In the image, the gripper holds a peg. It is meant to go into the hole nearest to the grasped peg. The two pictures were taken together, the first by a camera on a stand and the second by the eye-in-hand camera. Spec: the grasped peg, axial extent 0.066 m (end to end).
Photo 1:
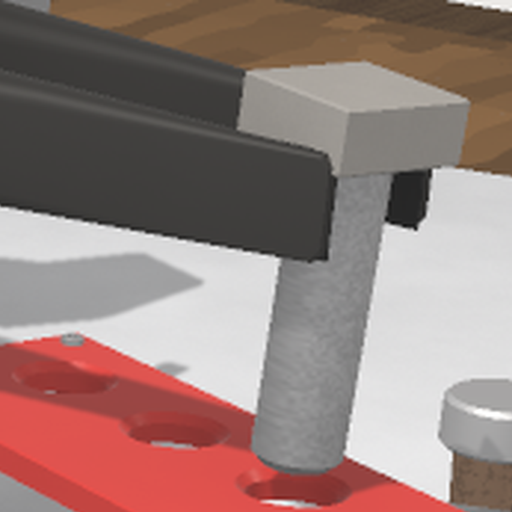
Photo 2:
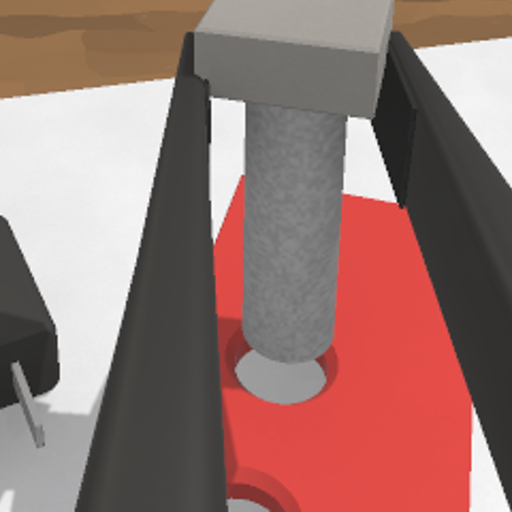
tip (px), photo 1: (295, 463)
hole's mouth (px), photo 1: (293, 486)
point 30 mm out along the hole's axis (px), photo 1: (313, 321)
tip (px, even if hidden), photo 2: (287, 337)
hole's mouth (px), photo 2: (281, 358)
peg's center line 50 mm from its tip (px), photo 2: (296, 94)
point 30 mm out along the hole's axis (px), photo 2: (289, 227)
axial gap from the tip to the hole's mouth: 4.7 mm
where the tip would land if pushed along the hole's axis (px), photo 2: (286, 356)
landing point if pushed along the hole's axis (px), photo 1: (292, 488)
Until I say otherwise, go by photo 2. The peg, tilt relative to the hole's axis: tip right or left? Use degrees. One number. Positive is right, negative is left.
1
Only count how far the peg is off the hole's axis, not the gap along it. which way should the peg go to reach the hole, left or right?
left
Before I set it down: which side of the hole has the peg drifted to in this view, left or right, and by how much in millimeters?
Right, 0.9 millimeters
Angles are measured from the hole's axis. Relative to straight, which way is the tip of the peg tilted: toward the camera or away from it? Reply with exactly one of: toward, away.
toward
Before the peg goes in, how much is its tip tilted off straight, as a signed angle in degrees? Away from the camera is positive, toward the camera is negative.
-2°
